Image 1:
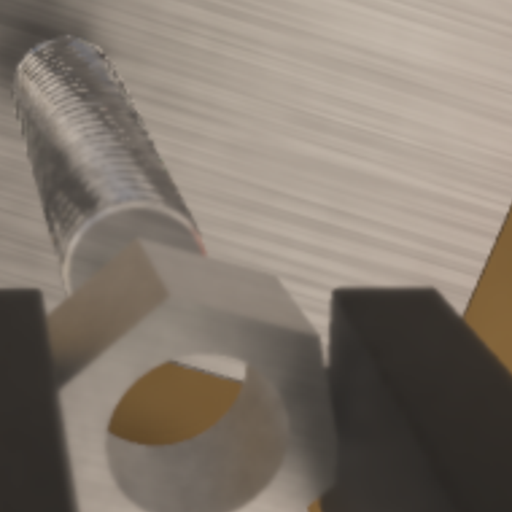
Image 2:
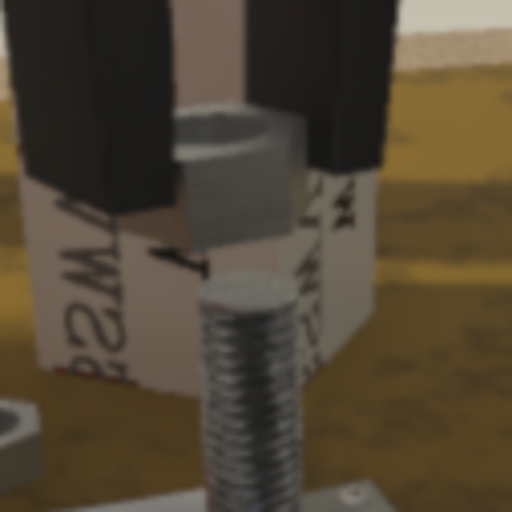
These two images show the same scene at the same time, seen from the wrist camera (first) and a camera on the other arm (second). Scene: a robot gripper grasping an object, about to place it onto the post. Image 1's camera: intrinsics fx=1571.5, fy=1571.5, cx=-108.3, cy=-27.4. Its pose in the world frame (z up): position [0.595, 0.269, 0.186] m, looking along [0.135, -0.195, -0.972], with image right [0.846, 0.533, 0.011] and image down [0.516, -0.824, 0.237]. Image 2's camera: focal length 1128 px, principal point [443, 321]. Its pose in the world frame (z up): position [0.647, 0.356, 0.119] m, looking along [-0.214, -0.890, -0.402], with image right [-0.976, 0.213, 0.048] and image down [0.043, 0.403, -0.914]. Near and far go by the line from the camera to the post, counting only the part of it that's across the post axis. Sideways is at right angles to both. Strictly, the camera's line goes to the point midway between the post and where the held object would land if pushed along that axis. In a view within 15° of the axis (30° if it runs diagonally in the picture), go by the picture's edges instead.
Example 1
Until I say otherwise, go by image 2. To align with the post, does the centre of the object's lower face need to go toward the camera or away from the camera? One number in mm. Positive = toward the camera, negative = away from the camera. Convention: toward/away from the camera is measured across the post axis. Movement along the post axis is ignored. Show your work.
Image 2: leading end at [217, 215], post at [248, 288]
Image 1: leading end at [162, 368], post at [136, 271]
Let g be the gap along the axis, d the offset away from image 2's camera, and s the offset to the right in image 2
s ≈ -3.2 mm
In image 2 it looks 8.3 mm out along the axis: 0.93 g + 0.38 d + 0.01 s = 8.3
In image 1 it looks -0.8 mm across the axis (right is positive): -0.83 d - 0.56 s = -0.8
Solving: g = 7.7 mm, d = 3.1 mm
So: 3.1
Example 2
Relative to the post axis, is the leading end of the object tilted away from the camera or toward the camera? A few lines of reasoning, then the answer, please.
Leading end at [217, 215]
10 mm back along its center line: [209, 130]
If it were straight, that would be at [214, 129]
The difference has a component of 0.8 px toward the camera
At about 2.27 px/mm, that's 0.8 / 2.27 = 0.4 mm
Its rear end leans asin(0.4 / 10) = 2° that way, so its leading end points away from the camera
So: Away
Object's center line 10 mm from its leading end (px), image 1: [196, 437]
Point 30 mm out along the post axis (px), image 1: [215, 478]
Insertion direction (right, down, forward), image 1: [-0.01, -0.24, 0.97]
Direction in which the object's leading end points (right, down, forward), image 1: [-0.07, -0.24, 0.97]
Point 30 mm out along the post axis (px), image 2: [242, 21]
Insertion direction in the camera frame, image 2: [-0.05, 0.91, 0.40]
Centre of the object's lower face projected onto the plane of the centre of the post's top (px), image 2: [219, 278]
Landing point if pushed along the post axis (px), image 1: [145, 322]
